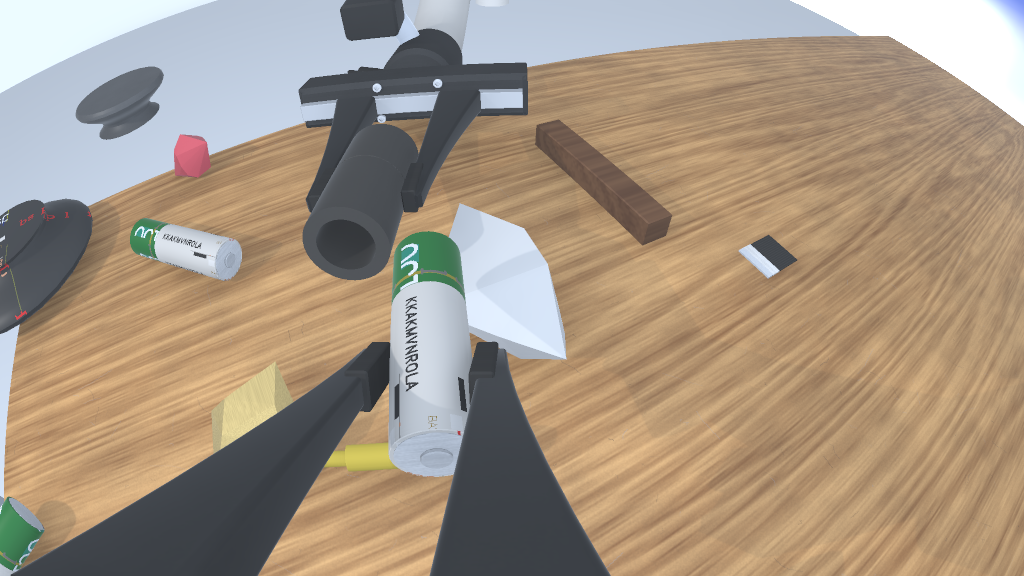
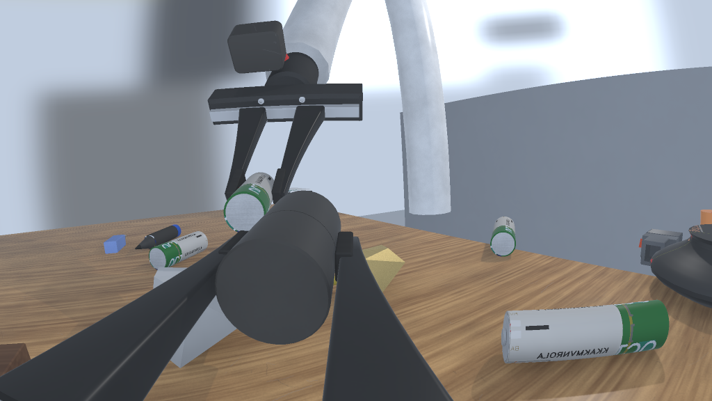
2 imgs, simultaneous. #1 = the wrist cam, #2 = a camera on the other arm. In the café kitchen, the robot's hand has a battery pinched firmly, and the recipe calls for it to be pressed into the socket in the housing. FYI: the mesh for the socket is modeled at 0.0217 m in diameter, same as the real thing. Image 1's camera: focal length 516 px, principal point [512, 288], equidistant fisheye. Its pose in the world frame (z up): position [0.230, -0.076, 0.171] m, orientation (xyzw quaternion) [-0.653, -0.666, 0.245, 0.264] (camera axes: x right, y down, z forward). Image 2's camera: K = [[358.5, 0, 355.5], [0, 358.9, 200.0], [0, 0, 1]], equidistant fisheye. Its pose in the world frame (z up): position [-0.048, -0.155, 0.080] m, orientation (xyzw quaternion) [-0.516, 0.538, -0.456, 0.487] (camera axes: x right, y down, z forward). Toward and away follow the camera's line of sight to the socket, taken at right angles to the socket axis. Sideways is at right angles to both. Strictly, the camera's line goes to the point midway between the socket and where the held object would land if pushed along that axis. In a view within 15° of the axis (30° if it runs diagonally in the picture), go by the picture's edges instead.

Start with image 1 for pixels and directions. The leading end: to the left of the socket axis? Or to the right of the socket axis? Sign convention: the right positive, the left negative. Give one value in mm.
27.0
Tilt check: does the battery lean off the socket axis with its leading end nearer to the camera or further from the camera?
Further
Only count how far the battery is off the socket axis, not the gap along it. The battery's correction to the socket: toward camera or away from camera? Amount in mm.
Away from camera, 15.1 mm.
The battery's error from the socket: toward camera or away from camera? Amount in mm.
Toward camera, 15.1 mm.
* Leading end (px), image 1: [427, 257]
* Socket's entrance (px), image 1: [345, 245]
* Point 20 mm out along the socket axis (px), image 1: [330, 284]
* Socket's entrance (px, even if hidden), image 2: [304, 226]
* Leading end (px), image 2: [244, 213]
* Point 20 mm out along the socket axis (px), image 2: [310, 215]
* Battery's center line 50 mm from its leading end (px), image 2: [257, 193]
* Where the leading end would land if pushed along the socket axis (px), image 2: [236, 219]
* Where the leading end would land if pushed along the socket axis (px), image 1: [431, 235]
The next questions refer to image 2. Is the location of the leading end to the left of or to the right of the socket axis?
Left
